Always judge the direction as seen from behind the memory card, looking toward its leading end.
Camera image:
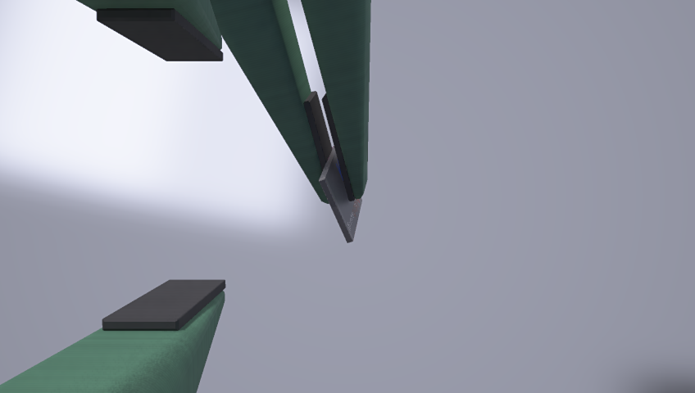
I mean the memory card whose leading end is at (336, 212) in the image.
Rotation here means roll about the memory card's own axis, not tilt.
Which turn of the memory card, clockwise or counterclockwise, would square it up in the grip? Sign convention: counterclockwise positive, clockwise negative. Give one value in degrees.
8
